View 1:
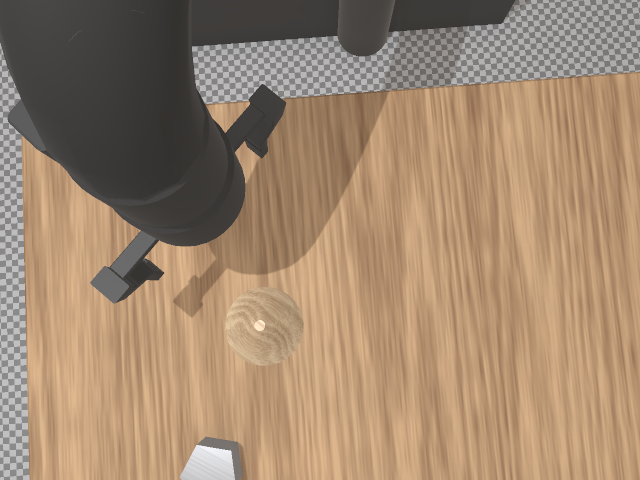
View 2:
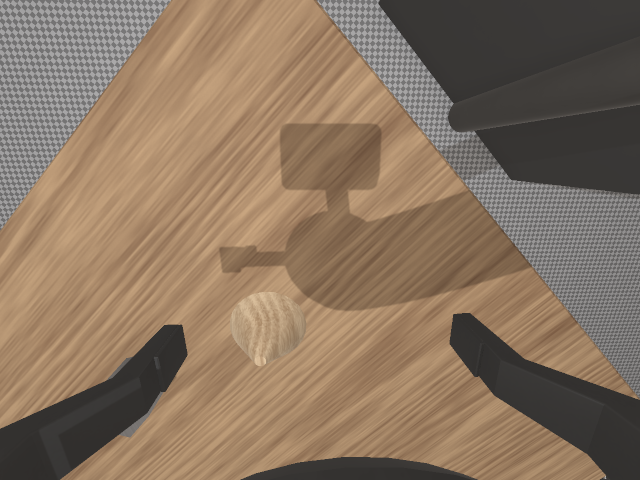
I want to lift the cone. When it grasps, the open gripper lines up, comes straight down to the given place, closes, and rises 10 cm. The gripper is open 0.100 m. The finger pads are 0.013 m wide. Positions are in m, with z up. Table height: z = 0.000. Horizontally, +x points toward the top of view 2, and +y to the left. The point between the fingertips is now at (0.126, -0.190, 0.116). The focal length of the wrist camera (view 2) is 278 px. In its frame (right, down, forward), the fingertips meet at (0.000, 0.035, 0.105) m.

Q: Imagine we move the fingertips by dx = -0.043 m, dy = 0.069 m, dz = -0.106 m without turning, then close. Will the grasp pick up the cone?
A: No.

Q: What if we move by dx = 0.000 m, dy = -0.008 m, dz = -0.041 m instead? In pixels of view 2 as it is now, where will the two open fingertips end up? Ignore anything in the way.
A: (235, 288) and (427, 282)

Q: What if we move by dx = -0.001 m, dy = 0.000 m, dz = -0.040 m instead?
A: (218, 291) and (412, 284)
